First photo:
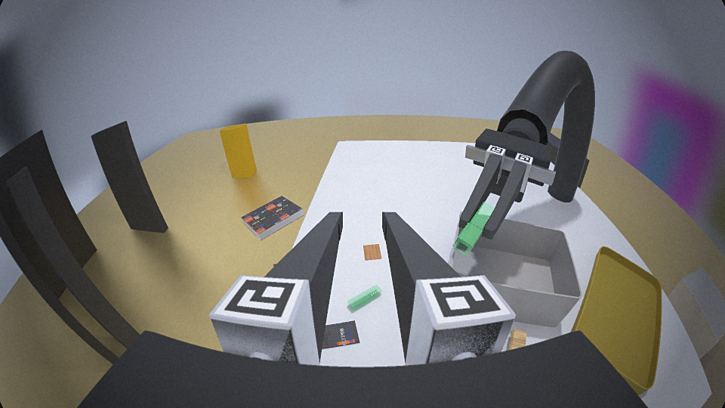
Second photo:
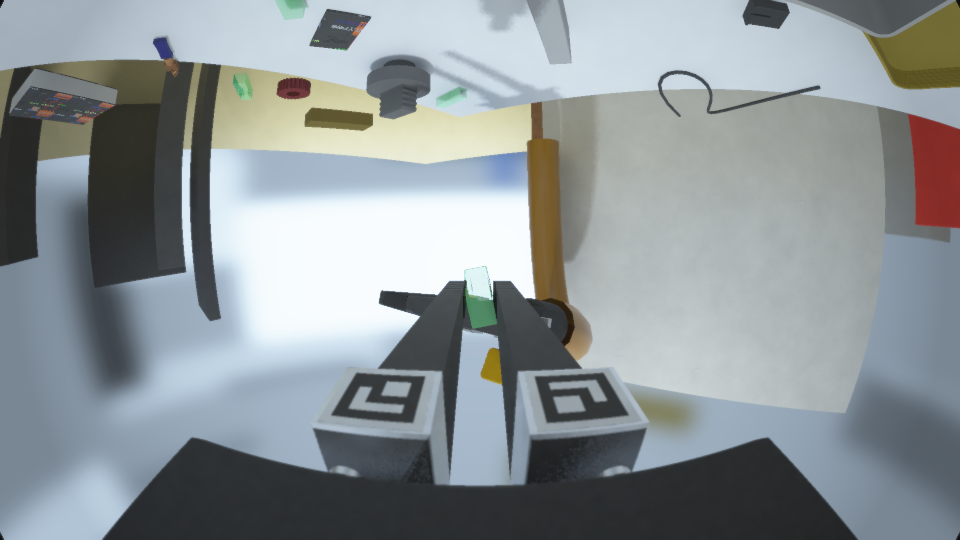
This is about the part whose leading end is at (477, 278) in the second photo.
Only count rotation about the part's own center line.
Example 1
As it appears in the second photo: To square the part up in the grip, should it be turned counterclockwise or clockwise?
clockwise

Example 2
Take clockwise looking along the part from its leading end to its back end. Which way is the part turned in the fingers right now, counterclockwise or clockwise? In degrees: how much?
clockwise, 11°

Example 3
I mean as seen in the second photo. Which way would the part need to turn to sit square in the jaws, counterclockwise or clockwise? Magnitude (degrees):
clockwise, 11°
